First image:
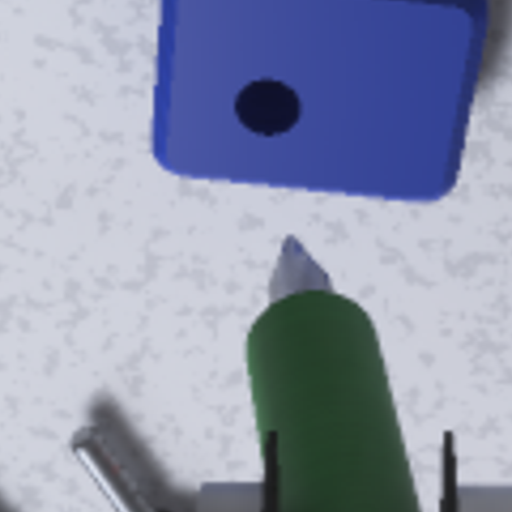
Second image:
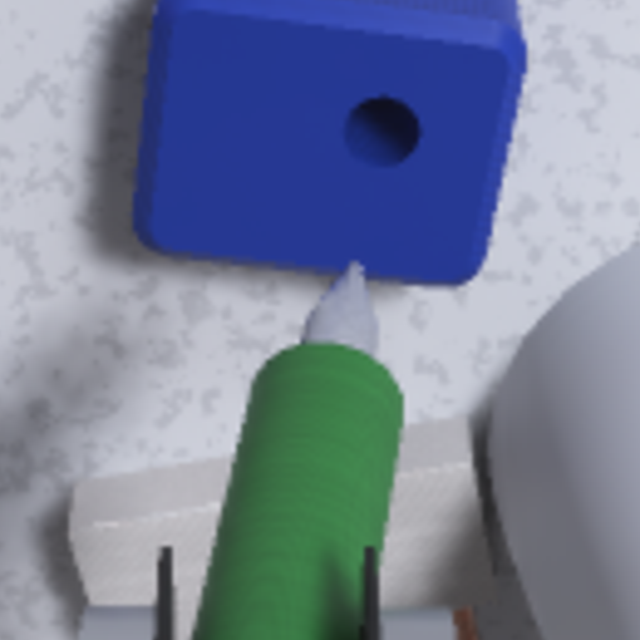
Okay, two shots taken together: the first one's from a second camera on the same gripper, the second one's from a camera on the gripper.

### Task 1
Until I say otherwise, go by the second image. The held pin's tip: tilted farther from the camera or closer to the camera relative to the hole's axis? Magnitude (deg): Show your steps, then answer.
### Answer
Tip at (354, 265)
30 mm back along its center line: (305, 510)
If it were straight, that would be at (365, 482)
The difference has a component of 28.0 px farther from the camera
At about 11.81 px/mm, that's 28.0 / 11.81 = 2.4 mm
Its tail end leans asin(2.4 / 30) = 5° that way, so its tip points closer to the camera
=> Closer, 5°
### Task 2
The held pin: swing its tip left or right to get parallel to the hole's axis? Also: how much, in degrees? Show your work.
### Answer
Tip at (354, 265)
30 mm back along its center line: (305, 510)
If it were straight, that would be at (365, 482)
The difference has a component of 62.2 px left
At about 14.42 px/mm, that's 62.2 / 14.42 = 4.3 mm
Its tail end leans asin(4.3 / 30) = 8° that way, so its tip points right
=> Left, 8°
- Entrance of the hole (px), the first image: (267, 107)
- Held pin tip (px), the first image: (289, 239)
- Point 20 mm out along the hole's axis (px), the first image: (259, 224)
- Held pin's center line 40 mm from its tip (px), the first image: (343, 504)
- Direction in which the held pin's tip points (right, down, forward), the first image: [-0.14, -0.60, 0.78]
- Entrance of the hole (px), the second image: (381, 132)
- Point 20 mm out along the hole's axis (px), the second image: (390, 245)
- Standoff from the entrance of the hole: 22.7 mm
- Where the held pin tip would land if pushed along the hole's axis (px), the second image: (348, 135)
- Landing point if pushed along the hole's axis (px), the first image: (296, 105)
